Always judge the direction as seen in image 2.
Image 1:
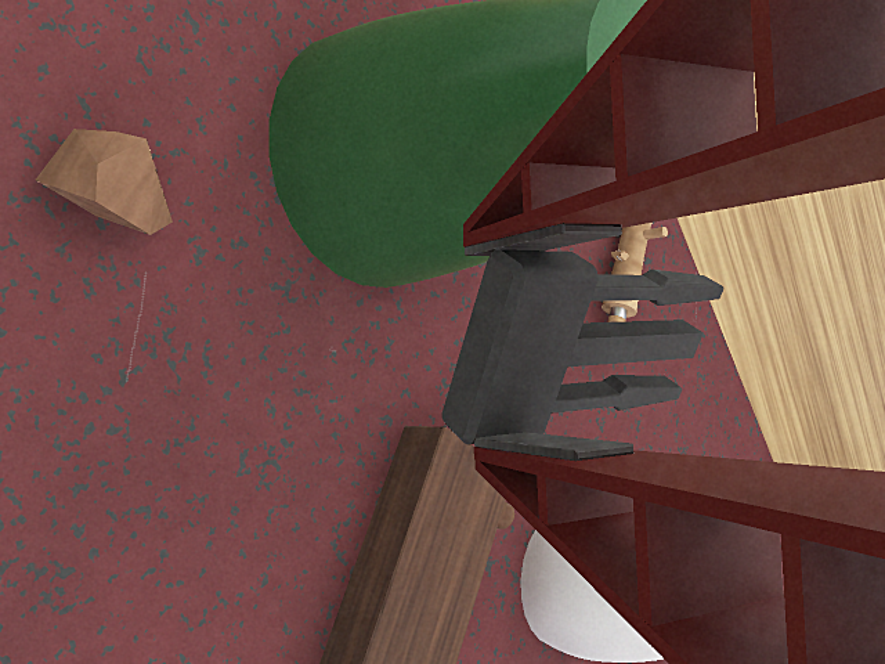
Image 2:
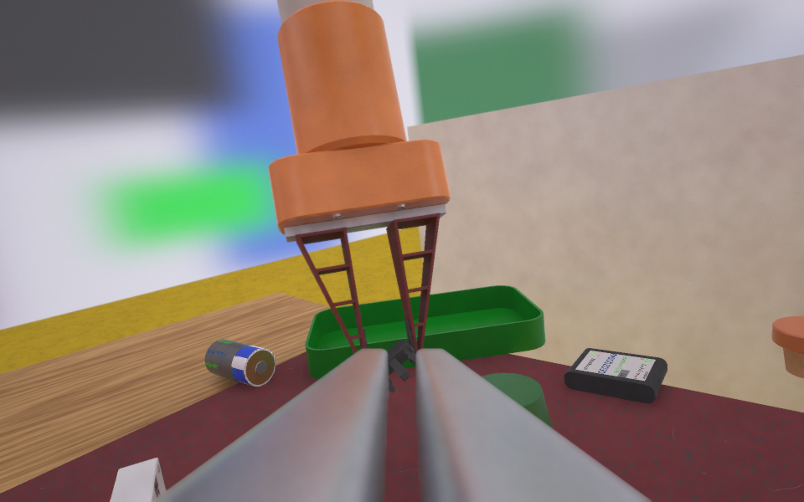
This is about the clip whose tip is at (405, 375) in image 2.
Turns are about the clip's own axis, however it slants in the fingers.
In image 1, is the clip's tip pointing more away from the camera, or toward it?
away
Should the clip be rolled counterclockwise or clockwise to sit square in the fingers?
clockwise
